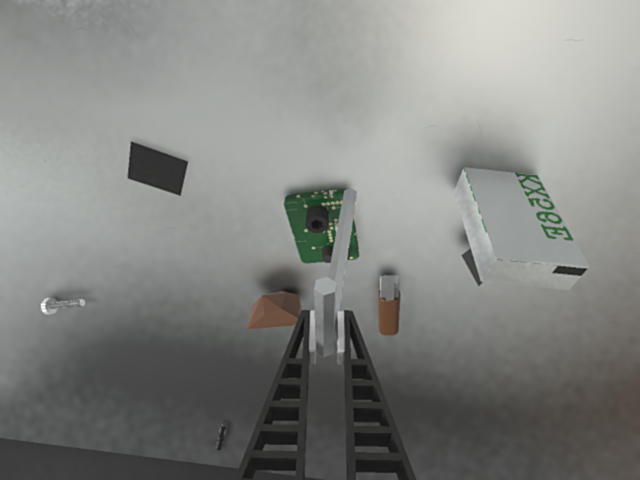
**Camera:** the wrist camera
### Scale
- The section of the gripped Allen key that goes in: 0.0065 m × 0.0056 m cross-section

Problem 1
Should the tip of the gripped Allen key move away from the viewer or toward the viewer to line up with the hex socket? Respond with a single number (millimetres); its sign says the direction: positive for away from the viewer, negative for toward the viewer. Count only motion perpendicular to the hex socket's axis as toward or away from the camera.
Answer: 31
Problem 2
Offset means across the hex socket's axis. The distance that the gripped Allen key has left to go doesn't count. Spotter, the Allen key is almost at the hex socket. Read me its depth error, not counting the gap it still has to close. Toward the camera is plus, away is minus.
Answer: +31 mm
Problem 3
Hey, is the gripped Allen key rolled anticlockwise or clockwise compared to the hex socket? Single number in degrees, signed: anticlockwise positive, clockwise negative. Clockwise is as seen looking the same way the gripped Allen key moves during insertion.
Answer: -9
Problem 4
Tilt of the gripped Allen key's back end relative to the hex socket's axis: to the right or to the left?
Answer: left
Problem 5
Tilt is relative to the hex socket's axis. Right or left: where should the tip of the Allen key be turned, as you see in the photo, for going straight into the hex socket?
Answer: left
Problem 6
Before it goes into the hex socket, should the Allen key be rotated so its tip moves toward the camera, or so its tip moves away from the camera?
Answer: It should be rotated so its tip moves toward the camera.
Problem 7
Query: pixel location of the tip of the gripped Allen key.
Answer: (350, 193)
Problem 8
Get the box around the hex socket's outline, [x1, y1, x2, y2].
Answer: [310, 220, 323, 229]
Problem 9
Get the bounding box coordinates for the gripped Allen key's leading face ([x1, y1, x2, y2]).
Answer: [344, 187, 356, 198]
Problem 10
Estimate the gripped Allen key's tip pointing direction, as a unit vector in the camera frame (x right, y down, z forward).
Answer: [0.16, -0.68, 0.72]
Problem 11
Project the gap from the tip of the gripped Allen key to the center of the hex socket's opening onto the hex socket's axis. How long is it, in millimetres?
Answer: 12 mm
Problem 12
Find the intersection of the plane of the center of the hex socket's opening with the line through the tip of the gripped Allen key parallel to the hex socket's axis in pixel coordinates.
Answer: (350, 177)
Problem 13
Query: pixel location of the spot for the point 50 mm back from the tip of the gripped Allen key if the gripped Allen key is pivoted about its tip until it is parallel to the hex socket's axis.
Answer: (351, 278)
